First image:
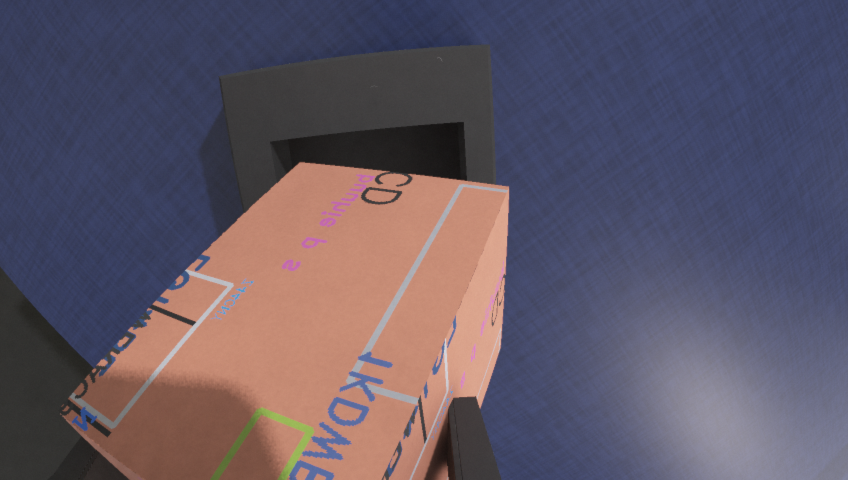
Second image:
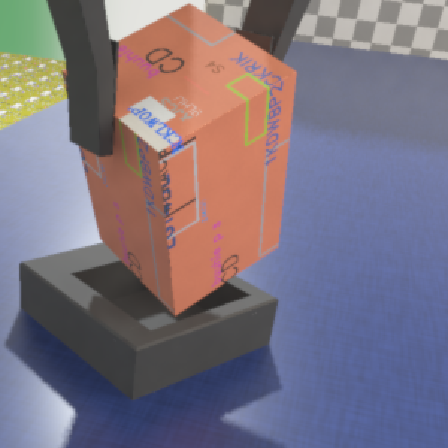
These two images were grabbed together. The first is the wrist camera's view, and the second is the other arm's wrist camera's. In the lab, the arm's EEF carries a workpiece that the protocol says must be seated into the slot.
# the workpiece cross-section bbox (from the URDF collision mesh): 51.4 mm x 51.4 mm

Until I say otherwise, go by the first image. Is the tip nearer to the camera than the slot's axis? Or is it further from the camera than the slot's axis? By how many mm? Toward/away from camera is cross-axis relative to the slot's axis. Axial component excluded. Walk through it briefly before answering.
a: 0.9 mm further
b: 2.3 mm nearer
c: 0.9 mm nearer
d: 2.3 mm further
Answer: The first image: tip at (405, 260), slot at (375, 222)
The second image: tip at (186, 242), slot at (160, 284)
Let g be the gap along the axis, d the offset away from the first image's camera, and s the offset to the right in the first image
s ≈ 9.1 mm
In the first image it looks 8.2 mm out along the axis: 0.37 g + 0.93 d - 0.09 s = 8.2
In the second image it looks 17.7 mm out along the axis: 0.89 g - 0.38 d + 0.23 s = 17.7
Solving: g = 18.5 mm, d = 2.3 mm
So: d

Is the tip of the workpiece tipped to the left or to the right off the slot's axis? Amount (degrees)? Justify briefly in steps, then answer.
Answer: Tip at (405, 260)
50 mm back along its center line: (308, 422)
If it were straight, that would be at (405, 394)
The difference has a component of 97.7 px to the left
At about 5.68 px/mm, that's 97.7 / 5.68 = 17.2 mm
Its rear end leans asin(17.2 / 50) = 20° that way, so its tip points to the right
So: 20° right

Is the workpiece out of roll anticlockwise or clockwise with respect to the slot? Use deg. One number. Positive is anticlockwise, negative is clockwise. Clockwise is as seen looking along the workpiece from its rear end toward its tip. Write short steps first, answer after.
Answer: Across its tip, its midline runs from (320, 244) to (505, 278)
Matched to the slot, that would run from (321, 247) to (505, 274)
So it's rolled about 3° clockwise
So: -3

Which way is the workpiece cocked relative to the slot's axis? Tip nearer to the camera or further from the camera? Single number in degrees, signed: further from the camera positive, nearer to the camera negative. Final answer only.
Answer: -18

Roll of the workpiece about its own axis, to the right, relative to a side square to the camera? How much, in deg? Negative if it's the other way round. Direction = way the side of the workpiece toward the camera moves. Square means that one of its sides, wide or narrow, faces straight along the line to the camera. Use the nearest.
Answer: -28

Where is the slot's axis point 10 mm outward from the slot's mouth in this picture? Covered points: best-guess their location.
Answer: (373, 235)

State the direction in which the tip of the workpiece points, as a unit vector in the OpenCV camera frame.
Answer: [0.35, -0.59, 0.73]

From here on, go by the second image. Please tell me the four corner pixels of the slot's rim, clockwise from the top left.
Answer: (70, 273), (167, 248), (251, 295), (150, 330)

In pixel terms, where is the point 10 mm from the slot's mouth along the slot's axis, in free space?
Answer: (162, 262)

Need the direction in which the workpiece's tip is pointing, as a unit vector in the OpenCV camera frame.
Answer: [0.11, 0.53, 0.84]

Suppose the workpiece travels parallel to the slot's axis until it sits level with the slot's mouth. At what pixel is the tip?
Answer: (181, 283)

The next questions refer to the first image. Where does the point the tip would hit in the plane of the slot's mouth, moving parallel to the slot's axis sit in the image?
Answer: (406, 232)

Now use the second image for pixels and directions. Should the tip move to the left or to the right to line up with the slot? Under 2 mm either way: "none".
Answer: left

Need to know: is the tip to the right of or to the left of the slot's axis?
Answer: right
